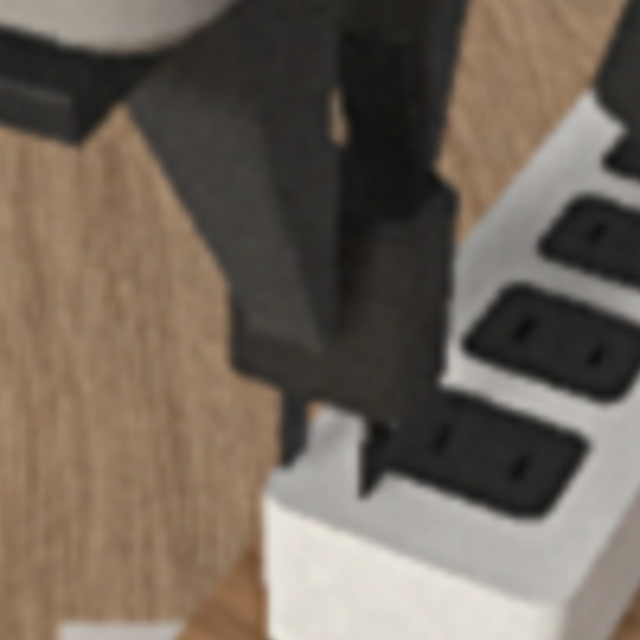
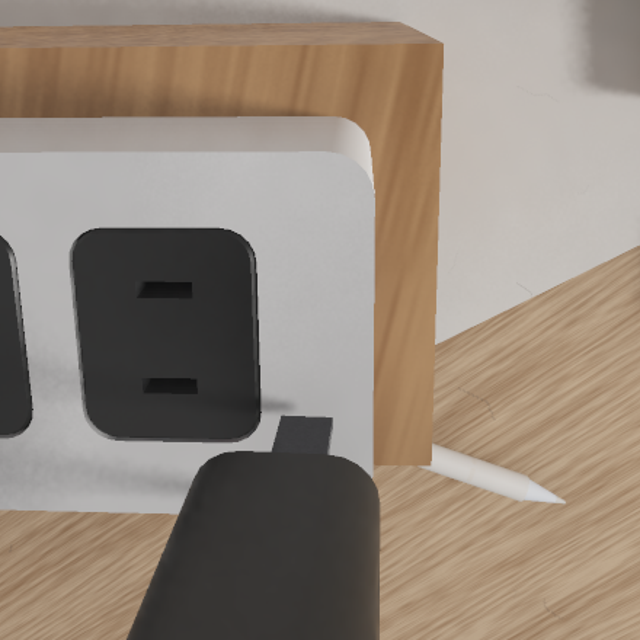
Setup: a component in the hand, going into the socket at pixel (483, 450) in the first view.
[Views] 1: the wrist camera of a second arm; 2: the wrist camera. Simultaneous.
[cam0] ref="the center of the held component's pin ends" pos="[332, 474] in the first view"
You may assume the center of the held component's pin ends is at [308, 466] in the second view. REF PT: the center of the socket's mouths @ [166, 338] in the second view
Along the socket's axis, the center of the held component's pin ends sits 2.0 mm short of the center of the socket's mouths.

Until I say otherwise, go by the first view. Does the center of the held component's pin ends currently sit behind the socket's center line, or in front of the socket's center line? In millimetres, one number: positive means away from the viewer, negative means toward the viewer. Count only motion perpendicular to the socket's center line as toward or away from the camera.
-9

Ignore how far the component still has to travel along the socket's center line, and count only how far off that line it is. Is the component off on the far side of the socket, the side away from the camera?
No

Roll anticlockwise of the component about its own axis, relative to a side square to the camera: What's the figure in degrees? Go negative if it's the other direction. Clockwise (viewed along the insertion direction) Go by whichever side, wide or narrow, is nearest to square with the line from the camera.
-26

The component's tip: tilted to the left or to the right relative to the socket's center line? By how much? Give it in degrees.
1° left

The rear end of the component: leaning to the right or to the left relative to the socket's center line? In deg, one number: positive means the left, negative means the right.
-1

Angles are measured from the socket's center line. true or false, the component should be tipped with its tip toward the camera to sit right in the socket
false

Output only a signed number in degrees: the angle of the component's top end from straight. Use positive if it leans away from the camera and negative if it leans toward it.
3
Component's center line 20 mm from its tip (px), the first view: [336, 362]
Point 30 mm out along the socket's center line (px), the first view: [497, 288]
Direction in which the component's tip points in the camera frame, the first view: [0.00, 0.74, 0.67]
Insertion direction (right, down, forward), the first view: [0.01, 0.71, 0.70]
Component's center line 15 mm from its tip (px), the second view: [293, 544]
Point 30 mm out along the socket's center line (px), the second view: [89, 476]
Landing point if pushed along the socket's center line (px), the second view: [309, 457]
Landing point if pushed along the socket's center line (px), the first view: [332, 484]

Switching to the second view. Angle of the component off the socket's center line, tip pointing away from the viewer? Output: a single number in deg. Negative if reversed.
-1

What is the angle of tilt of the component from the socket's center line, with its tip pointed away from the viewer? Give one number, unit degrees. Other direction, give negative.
-1
